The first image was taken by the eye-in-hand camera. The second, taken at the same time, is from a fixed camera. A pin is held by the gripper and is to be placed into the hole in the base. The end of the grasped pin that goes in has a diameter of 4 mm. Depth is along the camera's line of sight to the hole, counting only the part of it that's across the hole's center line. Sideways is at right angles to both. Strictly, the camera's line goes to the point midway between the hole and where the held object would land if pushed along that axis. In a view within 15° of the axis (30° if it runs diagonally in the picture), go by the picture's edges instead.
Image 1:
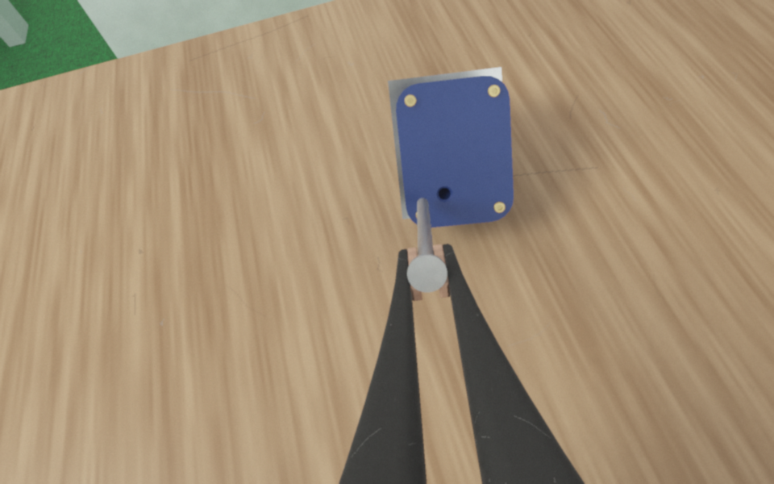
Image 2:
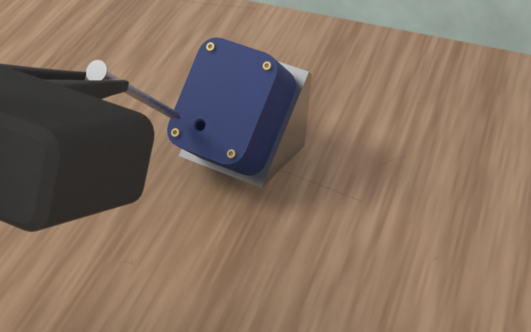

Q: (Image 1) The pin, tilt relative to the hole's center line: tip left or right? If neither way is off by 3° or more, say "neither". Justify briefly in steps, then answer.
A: Tip at (422, 199)
50 mm back along its center line: (424, 239)
If it were straight, that would be at (428, 239)
The difference has a component of 3.6 px left
At about 3.7 px/mm, that's 3.6 / 3.7 = 1.0 mm
Its tail end leans asin(1.0 / 50) = 1° that way, so its tip points right
So: neither
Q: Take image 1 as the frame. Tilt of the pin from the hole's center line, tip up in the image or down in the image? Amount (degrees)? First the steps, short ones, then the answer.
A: Tip at (422, 199)
50 mm back along its center line: (424, 239)
If it were straight, that would be at (428, 239)
The difference has a component of 0.3 px down in the image
At about 3.53 px/mm, that's 0.3 / 3.53 = 0.1 mm
Its tail end leans asin(0.1 / 50) = 0° that way
So: 0°
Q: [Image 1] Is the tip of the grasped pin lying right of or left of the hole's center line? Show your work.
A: Tip at (422, 199), hole at (444, 194)
Gap along the axis ≈ 3.7 mm
Pushed straight in, it lands at (422, 197)
Its miss has a component of 22.5 px left
Scale that way ≈ 2.68 px/mm
Offset = 22.5 / 2.68 = 8.4 mm
So: left
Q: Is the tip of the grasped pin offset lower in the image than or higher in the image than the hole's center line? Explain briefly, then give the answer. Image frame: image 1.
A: Tip at (422, 199), hole at (444, 194)
Gap along the axis ≈ 3.7 mm
Pushed straight in, it lands at (422, 197)
Its miss has a component of 3.7 px down in the image
Scale that way ≈ 2.63 px/mm
Offset = 3.7 / 2.63 = 1.4 mm
So: lower
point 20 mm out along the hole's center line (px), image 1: (449, 206)
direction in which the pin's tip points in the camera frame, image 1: [0.05, -0.30, 0.95]
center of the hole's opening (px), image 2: (199, 125)
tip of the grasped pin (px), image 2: (180, 118)
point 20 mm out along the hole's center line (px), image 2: (181, 114)
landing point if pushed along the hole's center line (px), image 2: (183, 120)
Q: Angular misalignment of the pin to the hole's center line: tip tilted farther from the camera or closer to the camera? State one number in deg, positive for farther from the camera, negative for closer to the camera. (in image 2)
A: -1
